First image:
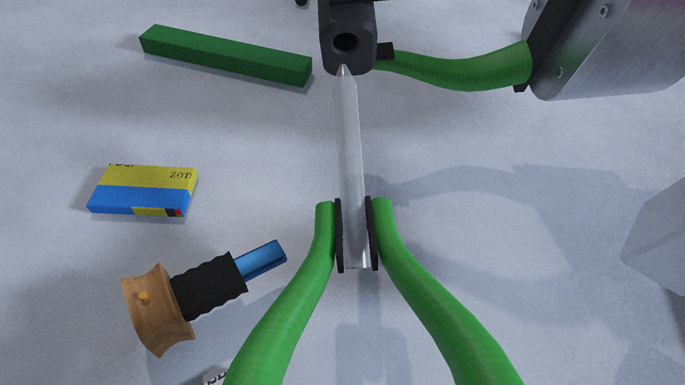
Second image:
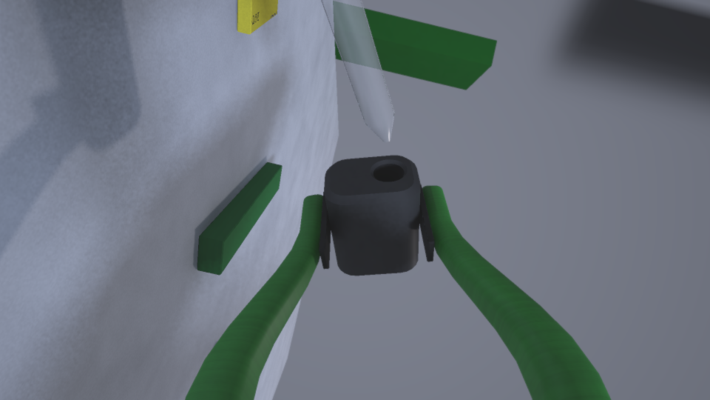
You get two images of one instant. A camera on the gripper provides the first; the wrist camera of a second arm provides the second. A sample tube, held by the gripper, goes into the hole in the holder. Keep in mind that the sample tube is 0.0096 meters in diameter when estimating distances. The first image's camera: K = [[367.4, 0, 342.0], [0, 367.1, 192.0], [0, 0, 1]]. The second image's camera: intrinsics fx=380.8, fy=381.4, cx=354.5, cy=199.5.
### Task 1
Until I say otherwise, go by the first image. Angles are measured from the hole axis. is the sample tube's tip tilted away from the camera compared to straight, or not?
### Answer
no
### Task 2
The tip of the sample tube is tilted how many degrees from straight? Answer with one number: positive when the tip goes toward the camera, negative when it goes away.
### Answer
+13°
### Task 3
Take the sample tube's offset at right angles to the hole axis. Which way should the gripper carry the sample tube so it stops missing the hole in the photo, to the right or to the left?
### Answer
It should carry it to the right.
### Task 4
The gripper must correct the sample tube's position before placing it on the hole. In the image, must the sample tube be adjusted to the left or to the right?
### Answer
To the right
